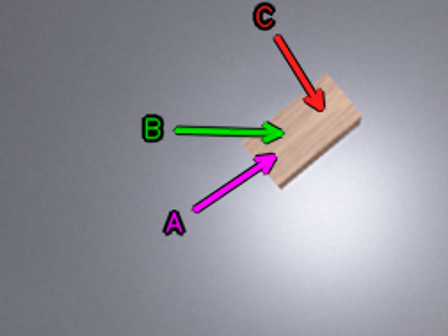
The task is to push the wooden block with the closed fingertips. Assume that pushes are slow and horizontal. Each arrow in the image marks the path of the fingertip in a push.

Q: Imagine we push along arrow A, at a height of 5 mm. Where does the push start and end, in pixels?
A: From (195, 209) to (272, 157)

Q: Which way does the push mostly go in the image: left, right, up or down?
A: right

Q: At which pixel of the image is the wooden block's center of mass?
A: (303, 133)

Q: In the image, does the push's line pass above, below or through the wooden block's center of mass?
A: Through it

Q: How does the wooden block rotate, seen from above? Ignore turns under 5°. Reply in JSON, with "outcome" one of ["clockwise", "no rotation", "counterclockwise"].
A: {"outcome": "no rotation"}
